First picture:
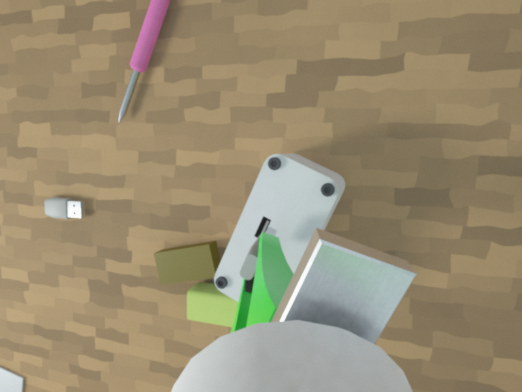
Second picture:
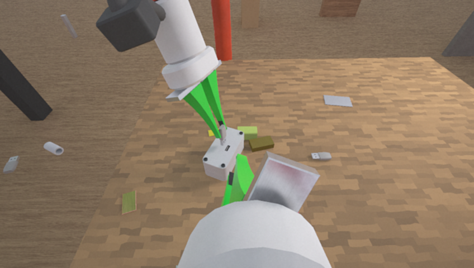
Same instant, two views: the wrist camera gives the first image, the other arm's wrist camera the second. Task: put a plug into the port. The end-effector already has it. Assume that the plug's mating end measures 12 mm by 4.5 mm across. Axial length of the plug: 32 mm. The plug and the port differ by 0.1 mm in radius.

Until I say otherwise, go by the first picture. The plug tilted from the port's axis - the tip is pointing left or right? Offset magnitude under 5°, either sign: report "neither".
neither
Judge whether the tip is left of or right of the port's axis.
right
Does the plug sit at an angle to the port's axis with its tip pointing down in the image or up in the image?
up
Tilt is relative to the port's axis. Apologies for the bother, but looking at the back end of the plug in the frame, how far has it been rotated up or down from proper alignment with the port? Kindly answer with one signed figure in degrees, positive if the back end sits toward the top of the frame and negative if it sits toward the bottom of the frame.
-10°
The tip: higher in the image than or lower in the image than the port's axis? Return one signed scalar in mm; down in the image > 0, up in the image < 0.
+3.0
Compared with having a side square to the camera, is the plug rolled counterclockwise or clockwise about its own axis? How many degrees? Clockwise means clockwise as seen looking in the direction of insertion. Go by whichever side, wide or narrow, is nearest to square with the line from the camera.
counterclockwise, 9°
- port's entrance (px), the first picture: (262, 228)
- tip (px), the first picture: (268, 238)
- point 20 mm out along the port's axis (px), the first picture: (250, 236)
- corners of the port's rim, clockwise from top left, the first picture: (263, 215), (271, 220), (261, 240), (254, 236)
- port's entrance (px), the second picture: (227, 148)
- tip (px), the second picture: (223, 143)
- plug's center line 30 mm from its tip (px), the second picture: (222, 128)
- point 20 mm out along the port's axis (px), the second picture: (227, 140)
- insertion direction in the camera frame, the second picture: [0.01, 0.68, 0.73]
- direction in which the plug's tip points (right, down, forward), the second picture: [0.04, 0.80, 0.60]
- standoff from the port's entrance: 8.7 mm
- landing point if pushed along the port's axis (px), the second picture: (223, 146)
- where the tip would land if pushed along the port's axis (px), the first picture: (273, 234)
